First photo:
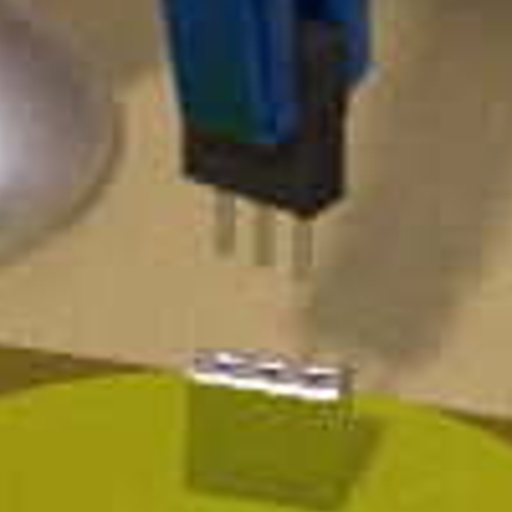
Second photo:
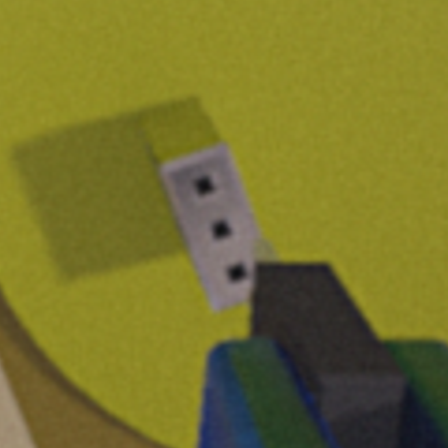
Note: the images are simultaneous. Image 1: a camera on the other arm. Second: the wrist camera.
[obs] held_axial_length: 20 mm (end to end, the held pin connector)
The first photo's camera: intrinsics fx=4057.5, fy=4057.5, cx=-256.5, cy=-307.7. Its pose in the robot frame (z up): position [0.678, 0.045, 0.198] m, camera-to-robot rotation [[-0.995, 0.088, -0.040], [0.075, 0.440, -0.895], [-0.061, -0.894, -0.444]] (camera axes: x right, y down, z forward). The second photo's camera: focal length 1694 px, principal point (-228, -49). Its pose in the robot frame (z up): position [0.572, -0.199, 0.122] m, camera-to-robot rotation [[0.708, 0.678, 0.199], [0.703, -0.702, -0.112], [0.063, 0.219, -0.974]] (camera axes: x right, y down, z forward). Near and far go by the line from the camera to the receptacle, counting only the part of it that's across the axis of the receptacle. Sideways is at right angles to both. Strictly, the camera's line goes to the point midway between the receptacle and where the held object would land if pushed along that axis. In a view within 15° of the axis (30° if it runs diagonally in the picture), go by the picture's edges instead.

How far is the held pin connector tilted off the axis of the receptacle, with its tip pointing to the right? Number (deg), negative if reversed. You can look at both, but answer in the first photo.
1
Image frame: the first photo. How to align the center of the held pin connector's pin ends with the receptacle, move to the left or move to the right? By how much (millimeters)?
0.6 mm right
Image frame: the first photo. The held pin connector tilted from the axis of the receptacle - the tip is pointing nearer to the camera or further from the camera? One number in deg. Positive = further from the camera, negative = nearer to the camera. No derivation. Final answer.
0
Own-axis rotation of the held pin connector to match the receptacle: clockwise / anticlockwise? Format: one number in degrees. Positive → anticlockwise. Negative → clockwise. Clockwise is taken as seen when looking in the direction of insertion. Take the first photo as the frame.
22
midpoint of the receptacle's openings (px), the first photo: (270, 369)
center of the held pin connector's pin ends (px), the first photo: (263, 266)
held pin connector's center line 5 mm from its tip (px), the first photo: (263, 206)
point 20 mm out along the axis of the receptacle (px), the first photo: (275, 131)
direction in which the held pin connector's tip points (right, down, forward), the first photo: [0.04, 0.93, 0.36]
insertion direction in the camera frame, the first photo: [0.03, 0.93, 0.35]
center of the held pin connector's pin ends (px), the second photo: (255, 297)
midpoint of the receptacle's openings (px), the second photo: (221, 231)
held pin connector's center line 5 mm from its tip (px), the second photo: (276, 334)
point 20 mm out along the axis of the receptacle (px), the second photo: (299, 376)
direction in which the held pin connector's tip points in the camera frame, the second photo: [0.02, -0.27, 0.96]
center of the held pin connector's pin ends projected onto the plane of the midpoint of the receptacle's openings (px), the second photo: (225, 239)
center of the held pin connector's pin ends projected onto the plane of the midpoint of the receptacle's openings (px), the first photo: (261, 367)
